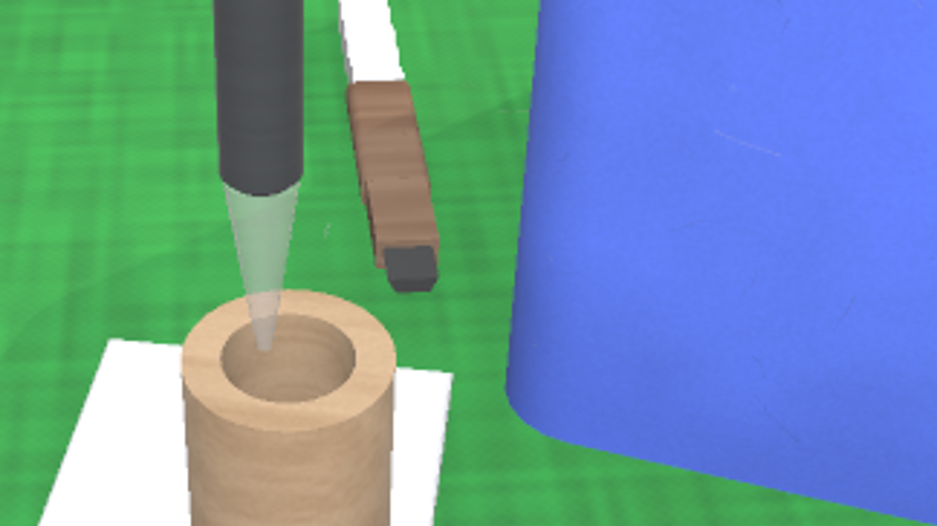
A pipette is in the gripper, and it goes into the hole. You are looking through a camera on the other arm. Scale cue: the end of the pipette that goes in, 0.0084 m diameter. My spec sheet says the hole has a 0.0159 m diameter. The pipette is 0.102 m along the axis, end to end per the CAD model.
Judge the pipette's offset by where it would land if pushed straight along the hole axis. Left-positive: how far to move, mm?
-2.8 mm

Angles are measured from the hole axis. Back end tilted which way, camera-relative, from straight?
Away from the camera.
